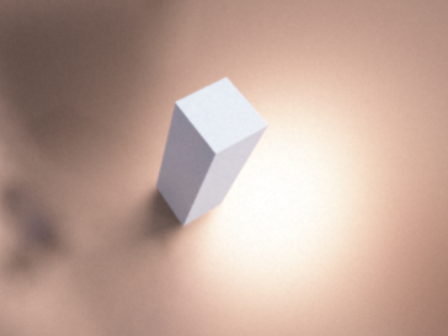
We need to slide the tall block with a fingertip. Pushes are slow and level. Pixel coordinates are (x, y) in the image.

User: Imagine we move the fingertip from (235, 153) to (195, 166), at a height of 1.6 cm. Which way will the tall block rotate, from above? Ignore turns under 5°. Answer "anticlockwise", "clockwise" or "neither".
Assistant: anticlockwise
